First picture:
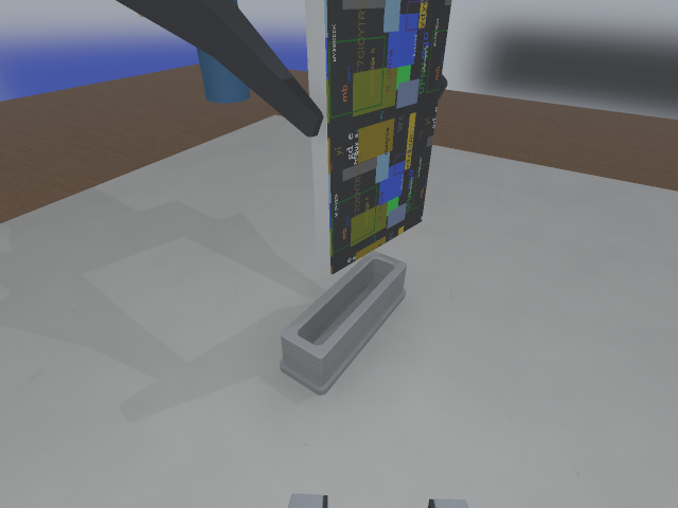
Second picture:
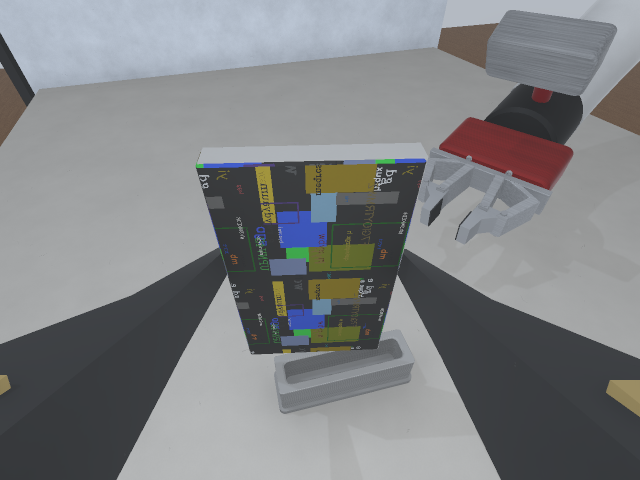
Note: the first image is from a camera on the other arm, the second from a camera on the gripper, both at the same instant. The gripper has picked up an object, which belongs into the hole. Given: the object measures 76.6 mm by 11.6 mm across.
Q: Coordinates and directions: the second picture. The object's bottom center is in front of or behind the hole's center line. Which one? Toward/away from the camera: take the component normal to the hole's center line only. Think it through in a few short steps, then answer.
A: The second picture: bottom at [314, 344], hole at [344, 359]
The first picture: bottom at [374, 243], hole at [351, 294]
Let g be the gap along the axis, d the offset away from the second picture's camera, and s the offset to the right in the second picture
s ≈ -19.5 mm
In the second picture it looks 6.2 mm out along the axis: 0.48 g + 0.87 d + 0.07 s = 6.2
In the first picture it looks 29.4 mm out along the axis: 0.75 g - 0.5 d - 0.44 s = 29.4
Solving: g = 24.5 mm, d = -4.8 mm
So: in front
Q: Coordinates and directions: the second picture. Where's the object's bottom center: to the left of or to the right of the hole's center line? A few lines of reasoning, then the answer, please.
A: Bottom at [314, 344], hole at [344, 359]
Gap along the axis ≈ 24.7 mm
Pushed straight in, it lands at [314, 364]
Its miss has a component of 29.4 px to the left
Scale that way ≈ 1.51 px/mm
Offset = 29.4 / 1.51 = 19.5 mm
So: left
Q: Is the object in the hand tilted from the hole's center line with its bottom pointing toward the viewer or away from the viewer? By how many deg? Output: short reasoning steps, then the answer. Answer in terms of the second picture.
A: Bottom at [314, 344]
50 mm back along its center line: [313, 294]
If it were straight, that would be at [313, 292]
The difference has a component of 2.5 px toward the viewer
At about 1.55 px/mm, that's 2.5 / 1.55 = 1.6 mm
Its back end leans asin(1.6 / 50) = 2° that way, so its bottom points away from the viewer
So: away, 2°
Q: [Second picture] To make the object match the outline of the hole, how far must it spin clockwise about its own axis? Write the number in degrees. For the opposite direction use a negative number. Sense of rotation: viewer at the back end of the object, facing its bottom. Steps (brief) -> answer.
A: Across its bottom, its midline runs from [252, 346] to [375, 341]
Matched to the hole, that would run from [252, 358] to [372, 331]
So it's rolled about 11° clockwise
So: -11
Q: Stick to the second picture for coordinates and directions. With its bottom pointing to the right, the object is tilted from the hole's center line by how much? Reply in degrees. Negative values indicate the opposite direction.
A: 0
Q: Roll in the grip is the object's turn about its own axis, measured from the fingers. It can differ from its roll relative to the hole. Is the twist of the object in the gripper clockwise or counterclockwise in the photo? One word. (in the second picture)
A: counterclockwise
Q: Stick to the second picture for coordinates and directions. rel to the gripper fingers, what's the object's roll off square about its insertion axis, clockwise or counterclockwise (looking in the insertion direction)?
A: counterclockwise
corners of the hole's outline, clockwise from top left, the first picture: [294, 332], [375, 256], [396, 264], [319, 345]
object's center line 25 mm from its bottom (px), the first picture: [376, 202]
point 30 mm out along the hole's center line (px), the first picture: [353, 251]
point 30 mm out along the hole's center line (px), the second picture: [346, 334]
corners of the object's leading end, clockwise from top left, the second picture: [252, 339], [374, 334], [377, 348], [251, 354]
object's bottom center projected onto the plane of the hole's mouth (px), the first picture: [371, 277]
